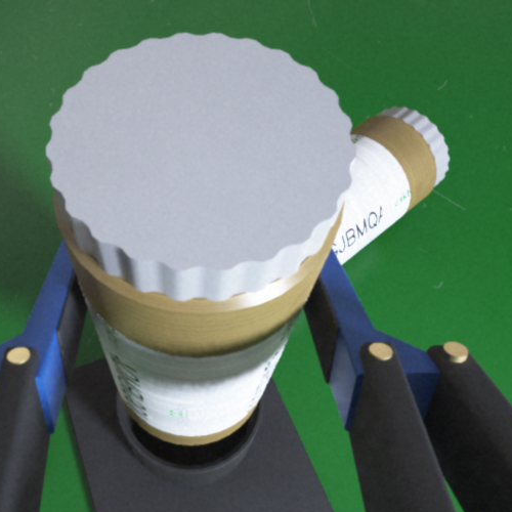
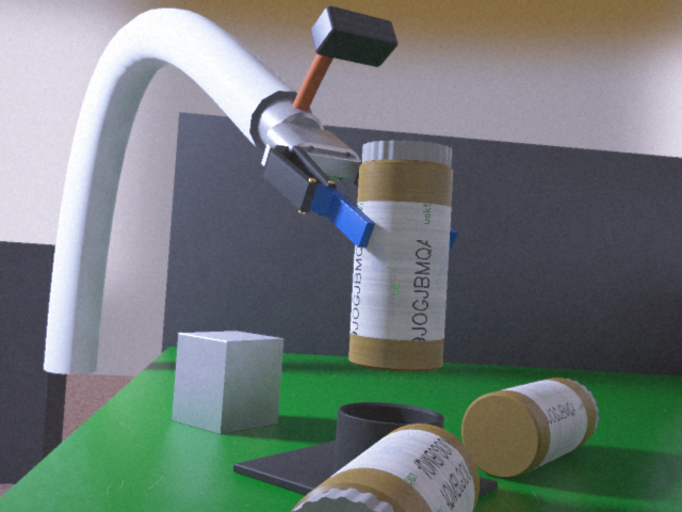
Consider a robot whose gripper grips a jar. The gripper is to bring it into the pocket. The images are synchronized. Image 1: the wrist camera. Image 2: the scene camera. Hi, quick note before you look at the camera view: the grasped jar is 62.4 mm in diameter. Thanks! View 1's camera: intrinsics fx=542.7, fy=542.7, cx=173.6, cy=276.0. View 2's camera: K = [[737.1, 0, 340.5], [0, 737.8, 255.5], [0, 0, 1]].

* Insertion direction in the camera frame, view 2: [-0.07, 1.00, -0.01]
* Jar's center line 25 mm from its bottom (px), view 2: (397, 327)
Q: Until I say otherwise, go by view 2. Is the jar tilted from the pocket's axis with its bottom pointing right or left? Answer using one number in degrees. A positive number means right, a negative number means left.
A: +1
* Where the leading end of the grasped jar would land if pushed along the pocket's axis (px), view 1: (190, 392)
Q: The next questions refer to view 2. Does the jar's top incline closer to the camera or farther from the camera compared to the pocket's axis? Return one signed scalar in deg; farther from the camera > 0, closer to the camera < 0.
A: -1
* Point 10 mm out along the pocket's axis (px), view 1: (189, 389)
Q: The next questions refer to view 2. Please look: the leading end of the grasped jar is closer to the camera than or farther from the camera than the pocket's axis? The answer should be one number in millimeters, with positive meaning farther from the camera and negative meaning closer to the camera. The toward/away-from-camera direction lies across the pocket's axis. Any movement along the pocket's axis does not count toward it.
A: -1.5
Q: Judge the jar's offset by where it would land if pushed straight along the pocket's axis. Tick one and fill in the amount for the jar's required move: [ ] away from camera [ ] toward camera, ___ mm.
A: Away from camera, 1.5 mm
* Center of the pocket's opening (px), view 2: (390, 412)
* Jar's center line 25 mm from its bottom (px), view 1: (190, 351)
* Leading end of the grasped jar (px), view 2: (395, 364)
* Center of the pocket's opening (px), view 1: (189, 395)
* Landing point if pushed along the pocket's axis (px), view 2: (391, 413)
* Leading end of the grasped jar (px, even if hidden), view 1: (189, 371)
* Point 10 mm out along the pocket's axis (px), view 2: (391, 397)
